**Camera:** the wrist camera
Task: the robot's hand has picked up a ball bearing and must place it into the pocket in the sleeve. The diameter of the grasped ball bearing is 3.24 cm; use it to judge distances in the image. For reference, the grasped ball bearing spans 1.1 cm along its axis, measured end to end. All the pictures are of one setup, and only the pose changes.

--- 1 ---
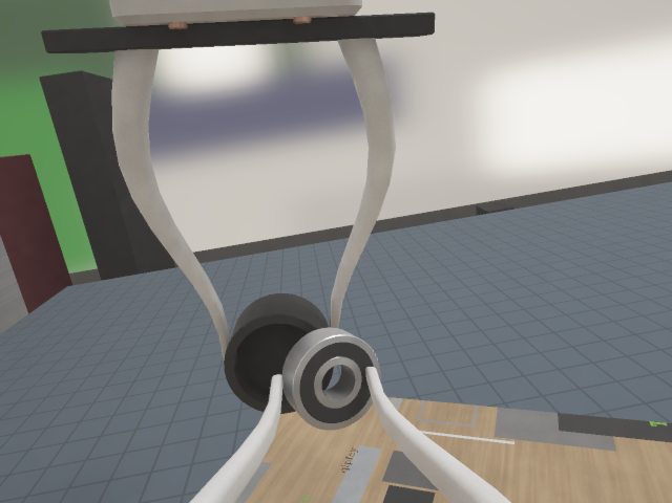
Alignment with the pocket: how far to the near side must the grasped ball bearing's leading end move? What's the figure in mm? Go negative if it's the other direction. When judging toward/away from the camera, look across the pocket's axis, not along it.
-0.6
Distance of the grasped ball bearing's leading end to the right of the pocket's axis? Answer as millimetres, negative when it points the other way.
16.7
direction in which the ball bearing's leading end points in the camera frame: [-0.41, -0.07, 0.91]

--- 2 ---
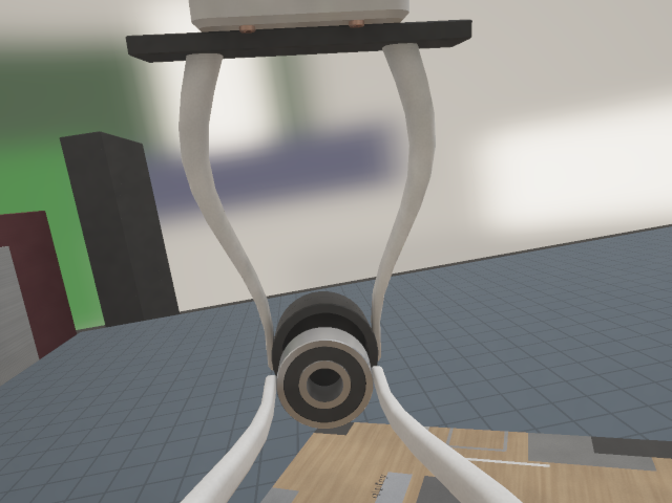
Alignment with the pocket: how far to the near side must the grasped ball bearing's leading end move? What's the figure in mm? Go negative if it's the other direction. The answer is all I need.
2.0
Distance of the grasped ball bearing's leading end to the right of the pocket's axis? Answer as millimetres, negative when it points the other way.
-0.8
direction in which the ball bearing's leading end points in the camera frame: [-0.03, -0.20, 0.98]

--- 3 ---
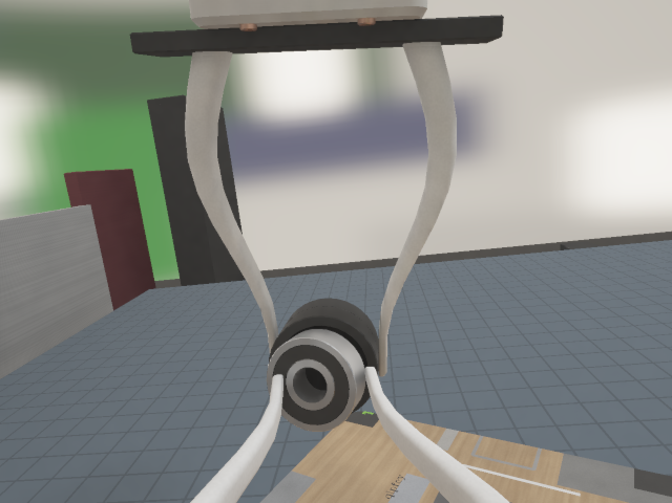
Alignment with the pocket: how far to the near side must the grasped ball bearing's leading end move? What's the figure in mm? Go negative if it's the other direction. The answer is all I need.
-0.1
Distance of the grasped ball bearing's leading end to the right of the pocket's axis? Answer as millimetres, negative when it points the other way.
0.1
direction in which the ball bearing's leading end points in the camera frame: [0.33, -0.10, 0.94]

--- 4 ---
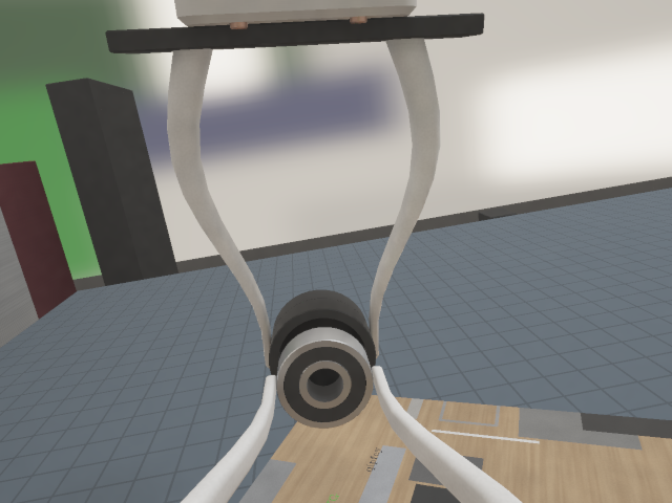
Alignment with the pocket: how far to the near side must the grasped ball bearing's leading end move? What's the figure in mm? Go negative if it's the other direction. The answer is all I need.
0.0
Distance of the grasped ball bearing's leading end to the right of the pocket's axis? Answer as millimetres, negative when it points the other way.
0.0
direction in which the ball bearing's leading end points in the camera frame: [-0.07, -0.21, 0.98]

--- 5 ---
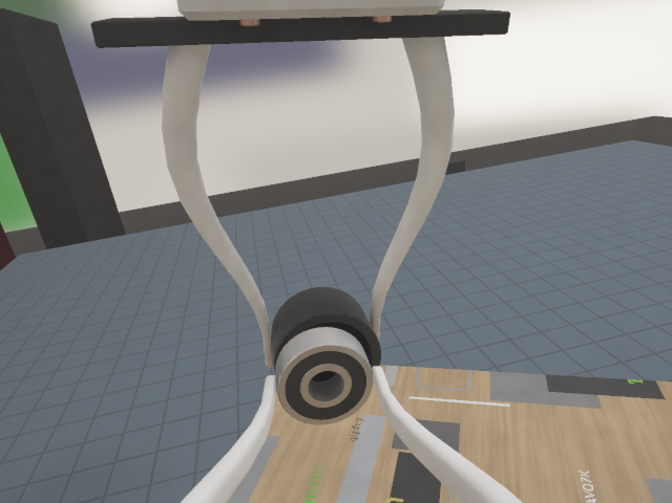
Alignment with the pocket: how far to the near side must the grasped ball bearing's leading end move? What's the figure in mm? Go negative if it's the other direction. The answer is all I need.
-2.9
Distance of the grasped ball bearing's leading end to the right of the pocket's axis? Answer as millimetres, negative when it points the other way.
-3.1
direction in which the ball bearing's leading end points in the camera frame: [-0.17, -0.35, 0.92]

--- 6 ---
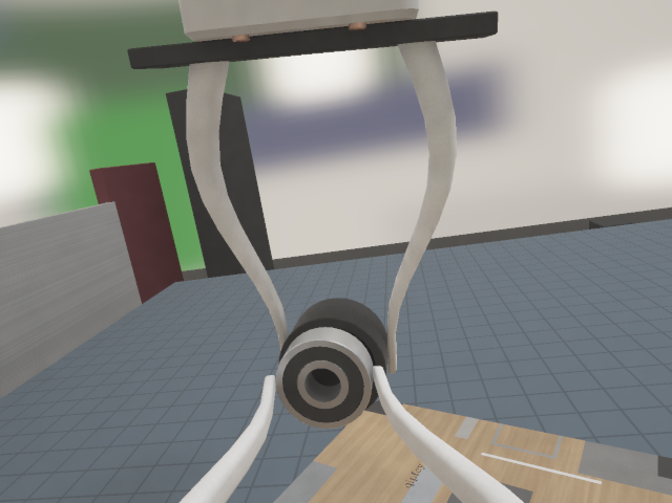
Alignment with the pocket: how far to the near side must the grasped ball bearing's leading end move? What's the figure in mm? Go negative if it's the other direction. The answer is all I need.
-2.4
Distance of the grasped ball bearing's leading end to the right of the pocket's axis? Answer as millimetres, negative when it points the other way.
-1.1
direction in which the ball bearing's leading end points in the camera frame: [0.14, -0.21, 0.97]
